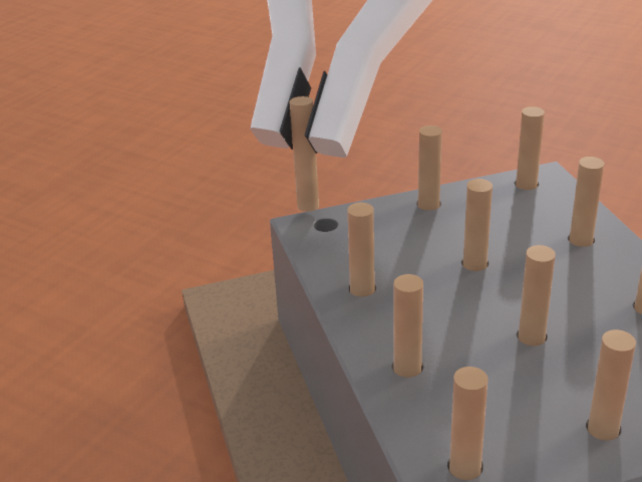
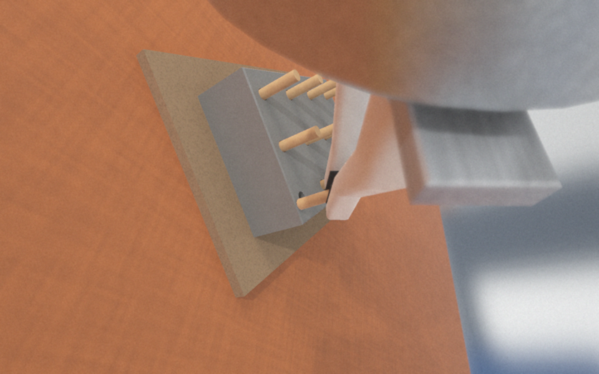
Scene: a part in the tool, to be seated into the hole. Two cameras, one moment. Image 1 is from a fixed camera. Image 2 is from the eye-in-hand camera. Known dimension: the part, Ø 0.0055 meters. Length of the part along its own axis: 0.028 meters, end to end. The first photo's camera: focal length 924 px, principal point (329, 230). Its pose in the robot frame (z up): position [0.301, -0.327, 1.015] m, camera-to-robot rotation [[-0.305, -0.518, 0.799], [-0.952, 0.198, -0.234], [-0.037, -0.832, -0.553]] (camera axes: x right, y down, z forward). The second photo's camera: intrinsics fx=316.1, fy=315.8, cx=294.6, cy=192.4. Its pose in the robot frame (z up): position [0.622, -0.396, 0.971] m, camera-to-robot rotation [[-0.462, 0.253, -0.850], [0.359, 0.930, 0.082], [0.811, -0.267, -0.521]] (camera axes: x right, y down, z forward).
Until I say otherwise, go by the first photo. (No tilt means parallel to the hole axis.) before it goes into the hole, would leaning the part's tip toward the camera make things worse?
yes
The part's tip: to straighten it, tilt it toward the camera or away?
Away, by 4°.
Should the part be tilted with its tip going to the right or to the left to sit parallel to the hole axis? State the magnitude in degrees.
0°
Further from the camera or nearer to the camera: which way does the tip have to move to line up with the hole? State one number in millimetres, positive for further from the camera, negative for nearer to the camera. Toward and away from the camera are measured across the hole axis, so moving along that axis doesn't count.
-6.2
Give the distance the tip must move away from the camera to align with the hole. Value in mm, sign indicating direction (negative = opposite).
-6.2
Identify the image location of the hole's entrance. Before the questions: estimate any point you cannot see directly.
(325, 224)
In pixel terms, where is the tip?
(308, 206)
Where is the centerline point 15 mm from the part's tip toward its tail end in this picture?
(304, 152)
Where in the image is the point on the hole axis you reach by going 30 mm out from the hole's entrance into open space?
(320, 115)
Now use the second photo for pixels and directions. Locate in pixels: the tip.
(300, 204)
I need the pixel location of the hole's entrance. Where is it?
(302, 197)
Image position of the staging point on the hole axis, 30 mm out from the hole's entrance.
(355, 180)
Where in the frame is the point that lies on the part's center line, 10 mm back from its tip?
(317, 199)
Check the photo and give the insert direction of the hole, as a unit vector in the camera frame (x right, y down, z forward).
[-0.81, 0.27, 0.52]
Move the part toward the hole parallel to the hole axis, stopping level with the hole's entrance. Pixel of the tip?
(297, 205)
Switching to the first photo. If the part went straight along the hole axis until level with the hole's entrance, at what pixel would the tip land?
(308, 212)
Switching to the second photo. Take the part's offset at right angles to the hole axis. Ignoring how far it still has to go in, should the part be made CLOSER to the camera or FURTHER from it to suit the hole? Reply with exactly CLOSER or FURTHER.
FURTHER
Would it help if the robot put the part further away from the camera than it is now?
Yes
